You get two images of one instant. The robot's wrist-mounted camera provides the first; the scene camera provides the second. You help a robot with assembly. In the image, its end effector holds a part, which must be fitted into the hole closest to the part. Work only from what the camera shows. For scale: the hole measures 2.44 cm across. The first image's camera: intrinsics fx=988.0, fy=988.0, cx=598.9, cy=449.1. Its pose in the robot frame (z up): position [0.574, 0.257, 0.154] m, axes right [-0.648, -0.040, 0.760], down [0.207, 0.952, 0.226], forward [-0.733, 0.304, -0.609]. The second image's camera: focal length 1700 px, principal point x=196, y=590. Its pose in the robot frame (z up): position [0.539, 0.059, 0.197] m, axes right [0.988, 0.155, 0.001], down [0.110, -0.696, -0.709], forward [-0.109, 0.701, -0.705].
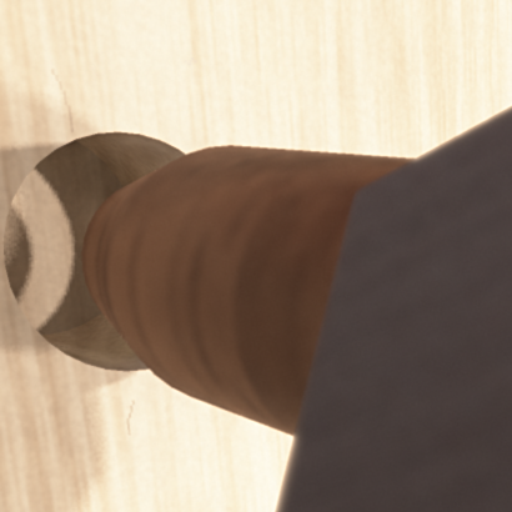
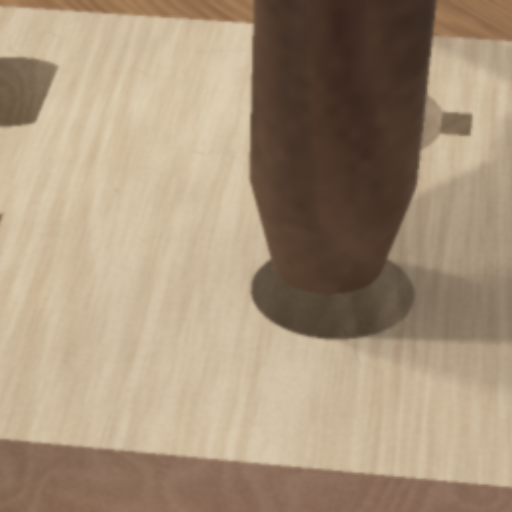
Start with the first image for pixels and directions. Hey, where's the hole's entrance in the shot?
x=132, y=255
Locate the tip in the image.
x=165, y=261
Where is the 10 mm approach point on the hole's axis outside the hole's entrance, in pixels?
x=181, y=266
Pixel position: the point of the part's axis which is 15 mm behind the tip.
x=245, y=279
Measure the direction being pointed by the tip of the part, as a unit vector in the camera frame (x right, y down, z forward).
[-0.76, -0.23, 0.61]
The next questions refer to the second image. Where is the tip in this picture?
x=327, y=261
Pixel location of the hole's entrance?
x=332, y=290
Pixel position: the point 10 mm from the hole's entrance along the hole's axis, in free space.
x=336, y=232
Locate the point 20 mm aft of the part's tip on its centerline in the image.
x=335, y=139
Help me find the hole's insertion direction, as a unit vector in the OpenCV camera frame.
[0.00, 0.71, 0.70]
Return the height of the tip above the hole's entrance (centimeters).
0.48
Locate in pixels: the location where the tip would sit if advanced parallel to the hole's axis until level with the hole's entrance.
x=325, y=289
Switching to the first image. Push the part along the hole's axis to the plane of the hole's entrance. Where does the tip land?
x=142, y=256
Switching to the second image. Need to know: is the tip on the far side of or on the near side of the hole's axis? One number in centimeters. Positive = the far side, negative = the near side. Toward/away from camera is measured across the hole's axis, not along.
0.03
